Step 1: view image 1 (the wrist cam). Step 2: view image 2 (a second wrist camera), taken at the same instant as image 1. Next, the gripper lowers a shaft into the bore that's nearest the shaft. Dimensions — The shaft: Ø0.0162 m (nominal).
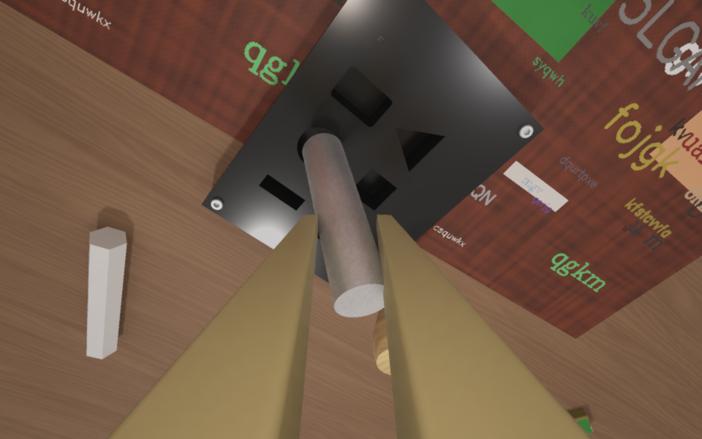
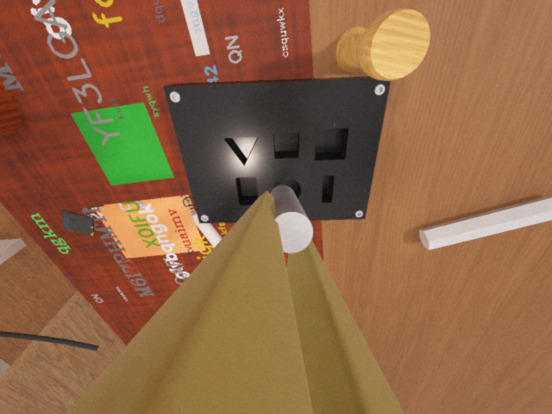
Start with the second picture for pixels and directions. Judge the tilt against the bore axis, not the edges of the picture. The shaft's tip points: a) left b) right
a
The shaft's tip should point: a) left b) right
b
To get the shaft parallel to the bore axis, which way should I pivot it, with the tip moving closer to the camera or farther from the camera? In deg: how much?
closer, 18 degrees
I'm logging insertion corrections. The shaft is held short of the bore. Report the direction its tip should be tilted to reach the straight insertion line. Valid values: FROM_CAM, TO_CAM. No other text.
TO_CAM
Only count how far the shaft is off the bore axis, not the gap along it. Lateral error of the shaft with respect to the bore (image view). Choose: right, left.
Left
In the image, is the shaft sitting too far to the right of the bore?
No
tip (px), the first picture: [322, 150]
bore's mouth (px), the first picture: [319, 149]
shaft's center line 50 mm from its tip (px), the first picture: [348, 245]
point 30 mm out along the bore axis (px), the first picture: [313, 180]
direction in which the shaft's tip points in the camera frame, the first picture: [-0.20, -0.71, 0.67]
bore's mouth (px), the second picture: [287, 190]
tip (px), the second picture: [282, 197]
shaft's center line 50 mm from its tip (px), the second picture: [287, 218]
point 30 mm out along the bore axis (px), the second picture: [288, 214]
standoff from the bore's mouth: 8.7 mm
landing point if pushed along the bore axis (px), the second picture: [282, 191]
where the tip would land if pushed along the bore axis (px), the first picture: [323, 142]
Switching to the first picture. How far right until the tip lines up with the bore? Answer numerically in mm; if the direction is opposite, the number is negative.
-1.5
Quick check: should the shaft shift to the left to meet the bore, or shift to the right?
It should shift to the left.
